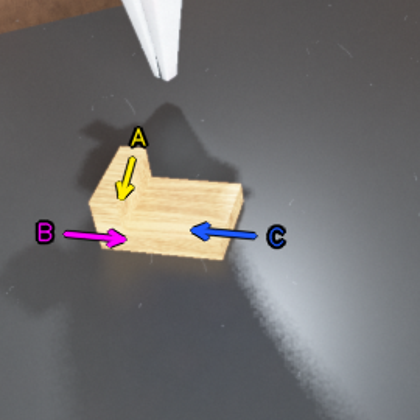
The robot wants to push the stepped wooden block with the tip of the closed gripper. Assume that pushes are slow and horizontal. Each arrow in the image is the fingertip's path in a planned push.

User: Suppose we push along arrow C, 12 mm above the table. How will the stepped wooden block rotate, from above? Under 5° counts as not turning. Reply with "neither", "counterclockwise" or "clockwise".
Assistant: clockwise
